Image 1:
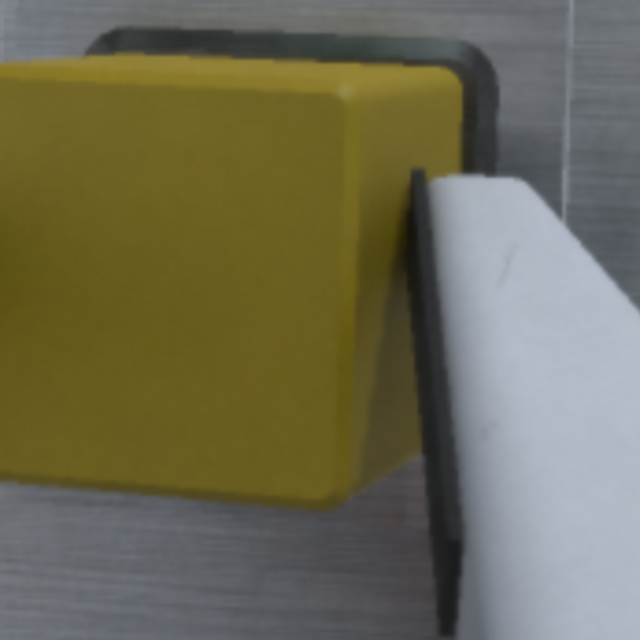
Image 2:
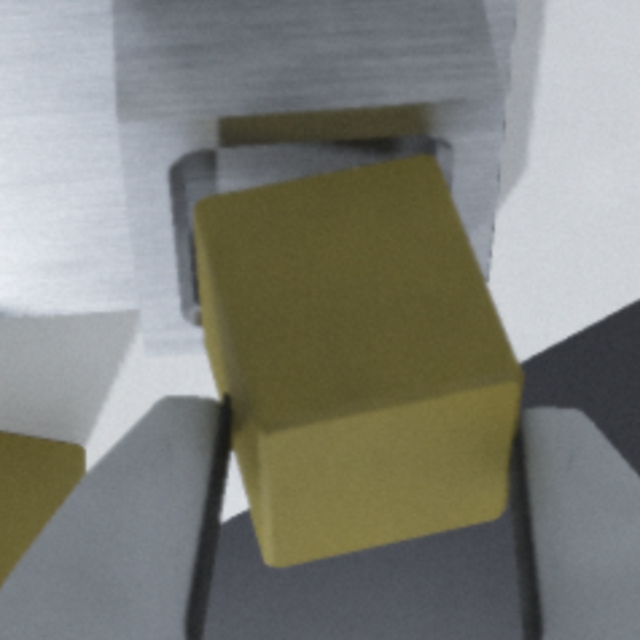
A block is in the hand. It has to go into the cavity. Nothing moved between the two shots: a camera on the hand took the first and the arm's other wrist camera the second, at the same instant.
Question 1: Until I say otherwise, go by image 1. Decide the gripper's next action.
Tilt the block's tail end 9 degrees right, pivoting on its leading end. Then slide it straight in.
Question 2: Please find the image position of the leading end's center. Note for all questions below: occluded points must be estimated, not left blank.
(276, 245)
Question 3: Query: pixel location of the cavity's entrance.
(281, 243)
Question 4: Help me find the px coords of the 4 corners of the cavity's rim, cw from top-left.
(101, 47), (477, 61), (464, 441), (89, 420)
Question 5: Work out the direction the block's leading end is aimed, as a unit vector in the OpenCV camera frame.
[0.32, -0.01, 0.95]
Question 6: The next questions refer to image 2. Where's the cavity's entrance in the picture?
(312, 236)
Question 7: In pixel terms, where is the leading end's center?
(314, 251)
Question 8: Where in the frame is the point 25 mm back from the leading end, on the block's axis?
(378, 440)
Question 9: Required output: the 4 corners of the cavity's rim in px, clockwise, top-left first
(182, 161), (440, 143), (429, 303), (195, 321)
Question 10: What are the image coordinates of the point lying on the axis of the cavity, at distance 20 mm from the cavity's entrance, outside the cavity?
(330, 388)
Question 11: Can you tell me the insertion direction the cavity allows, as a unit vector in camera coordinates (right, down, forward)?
[-0.09, -0.78, 0.62]
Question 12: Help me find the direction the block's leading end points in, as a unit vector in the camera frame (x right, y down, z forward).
[-0.25, -0.76, 0.60]
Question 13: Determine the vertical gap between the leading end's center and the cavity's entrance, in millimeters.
2.1 mm
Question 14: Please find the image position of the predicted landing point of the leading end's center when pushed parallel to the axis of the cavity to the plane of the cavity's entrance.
(313, 236)
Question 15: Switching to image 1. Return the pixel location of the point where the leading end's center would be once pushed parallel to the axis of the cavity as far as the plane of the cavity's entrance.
(279, 242)
